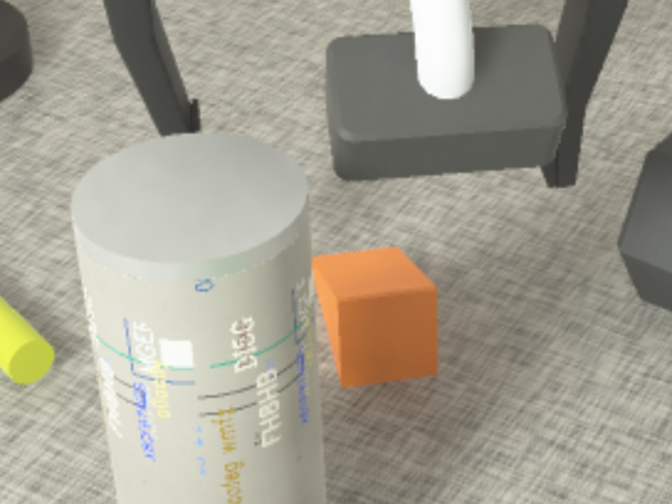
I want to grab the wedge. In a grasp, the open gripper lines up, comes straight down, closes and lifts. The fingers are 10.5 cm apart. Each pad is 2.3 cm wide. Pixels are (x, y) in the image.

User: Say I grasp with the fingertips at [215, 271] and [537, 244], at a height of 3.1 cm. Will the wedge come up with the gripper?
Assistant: No
